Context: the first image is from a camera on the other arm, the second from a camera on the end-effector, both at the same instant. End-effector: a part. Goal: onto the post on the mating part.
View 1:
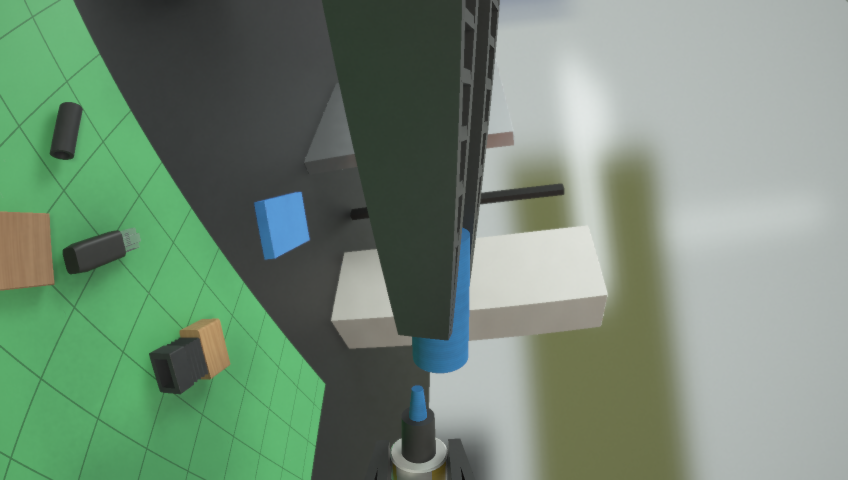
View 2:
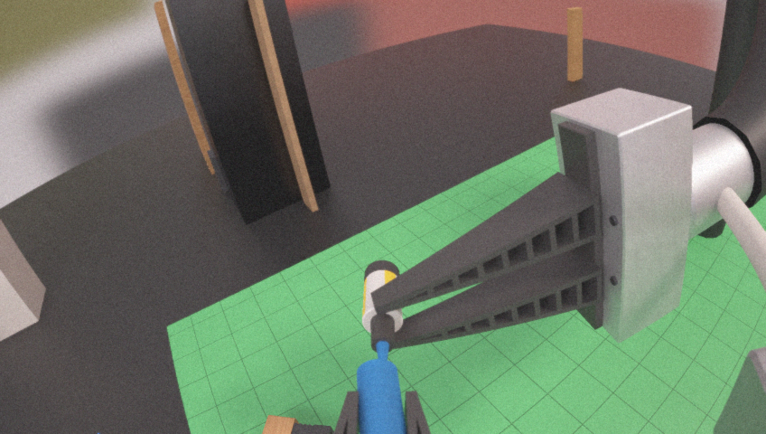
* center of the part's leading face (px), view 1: (440, 357)
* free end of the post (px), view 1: (417, 388)
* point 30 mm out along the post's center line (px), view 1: (415, 293)
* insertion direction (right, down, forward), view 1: [0.01, 0.96, 0.28]
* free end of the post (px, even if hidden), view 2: (382, 363)
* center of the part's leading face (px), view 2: (376, 372)
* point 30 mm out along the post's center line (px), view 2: (383, 423)
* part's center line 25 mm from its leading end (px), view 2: (382, 426)
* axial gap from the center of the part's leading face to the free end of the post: 10 mm
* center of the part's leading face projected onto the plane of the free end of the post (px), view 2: (377, 352)
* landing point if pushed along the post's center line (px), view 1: (440, 387)
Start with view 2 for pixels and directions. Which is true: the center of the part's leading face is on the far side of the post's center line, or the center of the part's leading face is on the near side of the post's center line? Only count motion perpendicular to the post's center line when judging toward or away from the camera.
near side
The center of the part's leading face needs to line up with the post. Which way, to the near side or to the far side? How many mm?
far side, 6 mm
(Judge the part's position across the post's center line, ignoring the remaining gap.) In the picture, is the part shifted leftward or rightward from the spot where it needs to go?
It's shifted leftward.
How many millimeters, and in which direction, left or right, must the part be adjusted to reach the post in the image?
2 mm, right
